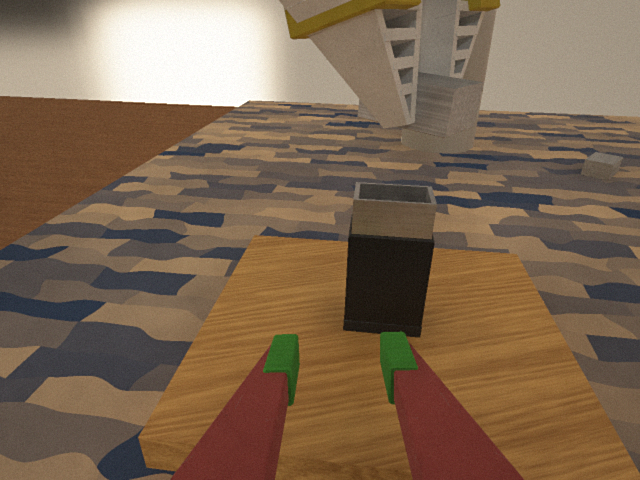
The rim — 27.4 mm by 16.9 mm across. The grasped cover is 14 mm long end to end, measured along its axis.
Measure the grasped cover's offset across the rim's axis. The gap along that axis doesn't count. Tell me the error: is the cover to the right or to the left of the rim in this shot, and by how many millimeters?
To the right, 4.5 millimeters

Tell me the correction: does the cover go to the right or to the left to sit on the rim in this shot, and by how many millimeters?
To the left, 4.5 millimeters

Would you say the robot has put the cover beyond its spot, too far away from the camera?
Yes

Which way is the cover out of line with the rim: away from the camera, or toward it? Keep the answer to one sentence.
It is out of line away from the camera.

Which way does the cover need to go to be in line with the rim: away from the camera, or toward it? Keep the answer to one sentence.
It needs to go toward the camera.

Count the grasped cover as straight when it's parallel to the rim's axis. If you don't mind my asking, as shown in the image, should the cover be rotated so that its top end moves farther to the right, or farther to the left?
Its top end should move 2.6° farther to the left.

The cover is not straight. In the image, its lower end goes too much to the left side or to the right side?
left
